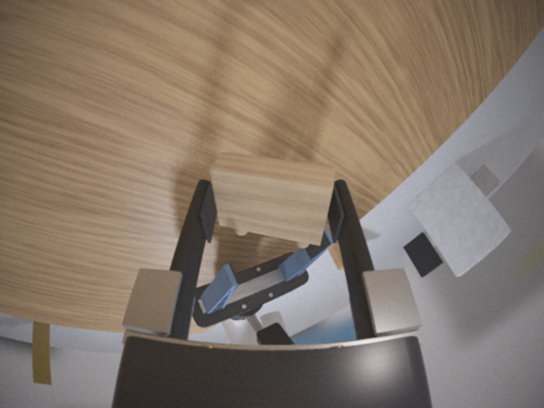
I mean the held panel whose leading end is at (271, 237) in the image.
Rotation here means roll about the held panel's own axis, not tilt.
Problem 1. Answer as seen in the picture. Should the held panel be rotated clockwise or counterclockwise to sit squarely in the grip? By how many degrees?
counterclockwise, 14.4 degrees

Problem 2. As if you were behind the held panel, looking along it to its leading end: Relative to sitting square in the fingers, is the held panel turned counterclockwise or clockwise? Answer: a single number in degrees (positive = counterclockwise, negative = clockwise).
-14.4

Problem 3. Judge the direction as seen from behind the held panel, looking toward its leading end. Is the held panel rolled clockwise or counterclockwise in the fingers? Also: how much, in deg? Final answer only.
clockwise, 14.4 degrees

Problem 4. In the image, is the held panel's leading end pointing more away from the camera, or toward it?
away
